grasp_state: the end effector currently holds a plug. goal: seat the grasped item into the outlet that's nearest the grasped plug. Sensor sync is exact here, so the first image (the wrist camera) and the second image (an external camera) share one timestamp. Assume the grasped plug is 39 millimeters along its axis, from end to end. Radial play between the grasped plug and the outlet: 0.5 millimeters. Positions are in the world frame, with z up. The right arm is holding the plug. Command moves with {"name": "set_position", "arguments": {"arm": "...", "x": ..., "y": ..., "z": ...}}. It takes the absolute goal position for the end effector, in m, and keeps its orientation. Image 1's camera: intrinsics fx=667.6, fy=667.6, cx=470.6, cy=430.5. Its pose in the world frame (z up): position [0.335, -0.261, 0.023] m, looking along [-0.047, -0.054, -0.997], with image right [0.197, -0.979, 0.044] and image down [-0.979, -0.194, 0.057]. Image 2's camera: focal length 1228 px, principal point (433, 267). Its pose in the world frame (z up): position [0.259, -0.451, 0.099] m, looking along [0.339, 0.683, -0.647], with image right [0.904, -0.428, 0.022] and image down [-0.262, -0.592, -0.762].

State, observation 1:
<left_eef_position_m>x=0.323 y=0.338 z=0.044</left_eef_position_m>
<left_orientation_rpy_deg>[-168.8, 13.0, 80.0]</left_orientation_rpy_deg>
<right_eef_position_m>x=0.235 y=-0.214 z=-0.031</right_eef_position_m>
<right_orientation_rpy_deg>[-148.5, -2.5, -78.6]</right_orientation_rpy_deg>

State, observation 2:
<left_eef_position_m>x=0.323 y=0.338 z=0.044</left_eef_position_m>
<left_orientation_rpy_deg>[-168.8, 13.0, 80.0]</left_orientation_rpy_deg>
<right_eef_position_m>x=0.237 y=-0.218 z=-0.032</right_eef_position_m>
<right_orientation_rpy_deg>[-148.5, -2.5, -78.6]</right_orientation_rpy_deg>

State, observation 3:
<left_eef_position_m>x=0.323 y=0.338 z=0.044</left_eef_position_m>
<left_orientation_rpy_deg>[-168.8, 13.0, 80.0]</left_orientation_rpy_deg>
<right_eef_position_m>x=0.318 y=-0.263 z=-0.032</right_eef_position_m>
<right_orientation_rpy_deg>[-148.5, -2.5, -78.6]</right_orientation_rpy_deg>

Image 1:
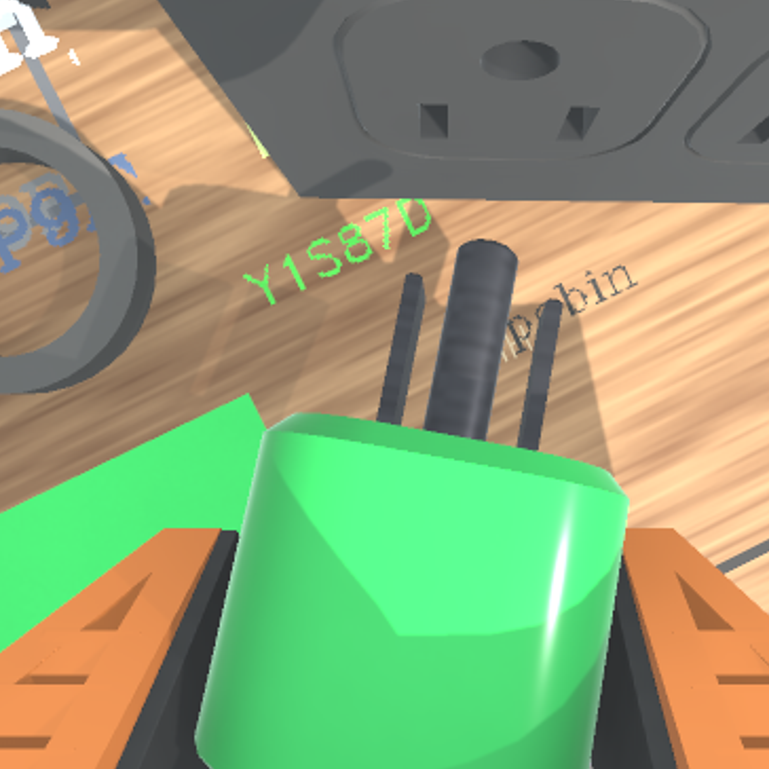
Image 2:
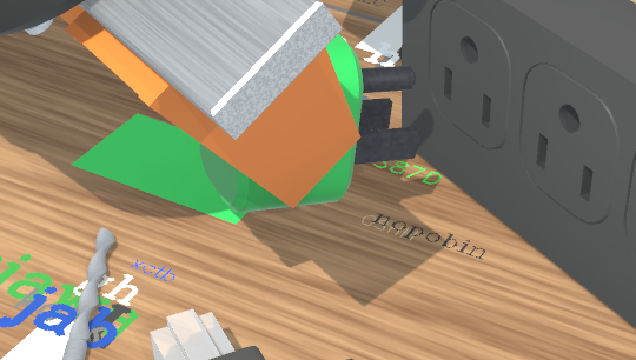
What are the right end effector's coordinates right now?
x=0.318 y=-0.263 z=-0.032

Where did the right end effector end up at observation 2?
x=0.237 y=-0.218 z=-0.032

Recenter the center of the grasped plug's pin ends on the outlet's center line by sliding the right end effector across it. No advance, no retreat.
{"name": "set_position", "arguments": {"arm": "right", "x": 0.318, "y": -0.265, "z": -0.029}}

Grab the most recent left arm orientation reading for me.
[-168.8, 13.0, 80.0]
